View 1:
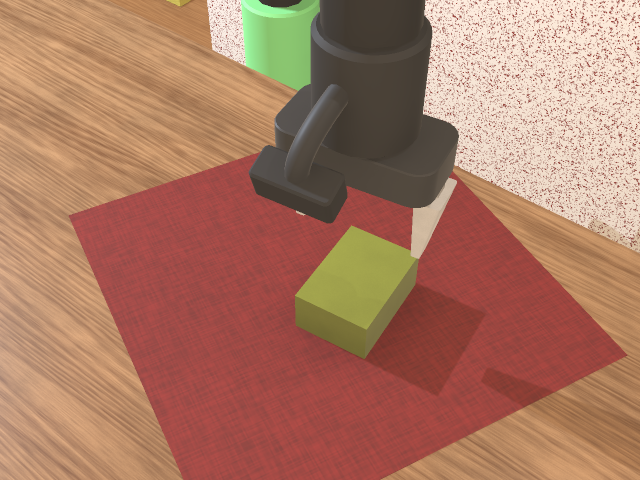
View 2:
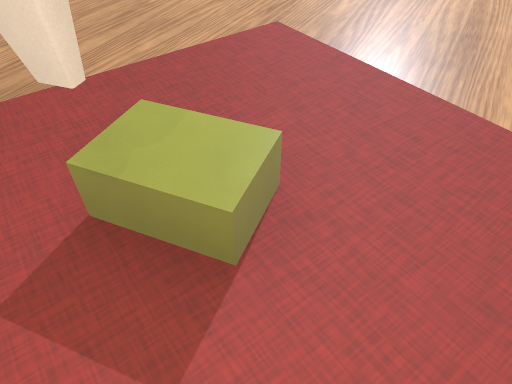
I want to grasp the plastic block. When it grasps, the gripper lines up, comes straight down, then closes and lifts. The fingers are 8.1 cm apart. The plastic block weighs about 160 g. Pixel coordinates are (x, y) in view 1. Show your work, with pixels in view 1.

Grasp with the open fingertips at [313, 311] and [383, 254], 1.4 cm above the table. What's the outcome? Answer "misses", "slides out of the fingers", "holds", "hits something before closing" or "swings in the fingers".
Way in: a finger hits the plastic block at [308, 290].
Answer: hits something before closing
